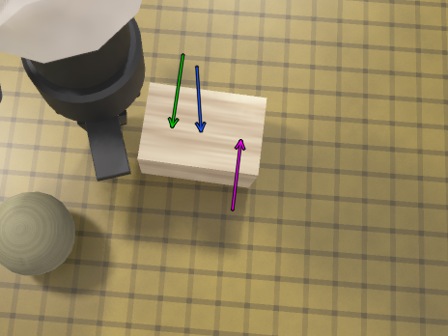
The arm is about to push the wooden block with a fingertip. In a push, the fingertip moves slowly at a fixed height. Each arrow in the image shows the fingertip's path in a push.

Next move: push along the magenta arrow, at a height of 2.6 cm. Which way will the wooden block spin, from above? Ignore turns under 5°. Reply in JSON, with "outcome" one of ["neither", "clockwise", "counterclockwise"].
{"outcome": "counterclockwise"}
